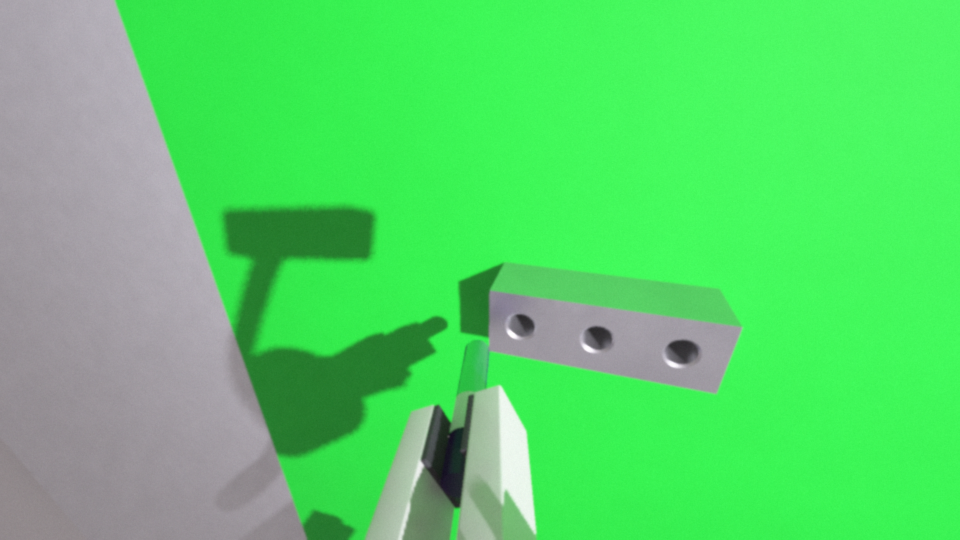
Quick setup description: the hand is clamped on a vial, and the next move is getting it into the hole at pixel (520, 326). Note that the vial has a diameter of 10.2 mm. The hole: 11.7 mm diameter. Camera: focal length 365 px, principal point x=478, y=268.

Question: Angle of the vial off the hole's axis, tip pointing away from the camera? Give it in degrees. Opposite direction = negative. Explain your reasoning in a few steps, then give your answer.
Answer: If it were straight, the vial would be seen about 42° from end-on
It's seen about 38° from end-on
Its back end leans 42 - 38 = 4° closer to the camera, so its tip points farther from the camera
Answer: 4

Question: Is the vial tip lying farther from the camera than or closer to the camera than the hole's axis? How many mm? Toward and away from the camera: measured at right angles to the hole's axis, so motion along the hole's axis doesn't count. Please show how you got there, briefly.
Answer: Tip at x=477, y=348, hole at x=520, y=326
Gap along the axis ≈ 11.9 mm
Pushed straight in, it lands at x=485, y=332
Its miss has a component of 18.5 px farther from the camera
Scale that way ≈ 1.84 px/mm
Offset = 18.5 / 1.84 = 10.1 mm
Answer: 10.1 mm farther

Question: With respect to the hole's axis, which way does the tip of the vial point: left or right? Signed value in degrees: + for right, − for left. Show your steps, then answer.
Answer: Tip at x=477, y=348
50 mm back along its center line: x=463, y=455
If it were straight, that would be at x=429, y=453
The difference has a component of 32.2 px right
At about 3.43 px/mm, that's 32.2 / 3.43 = 9.4 mm
Its back end leans asin(9.4 / 50) = 11° that way, so its tip points left
Answer: -11
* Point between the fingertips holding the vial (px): x=468, y=422
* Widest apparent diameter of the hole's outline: 28 px
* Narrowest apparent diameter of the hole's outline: 22 px
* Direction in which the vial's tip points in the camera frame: [0.08, -0.42, 0.90]
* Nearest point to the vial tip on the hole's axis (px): x=515, y=343
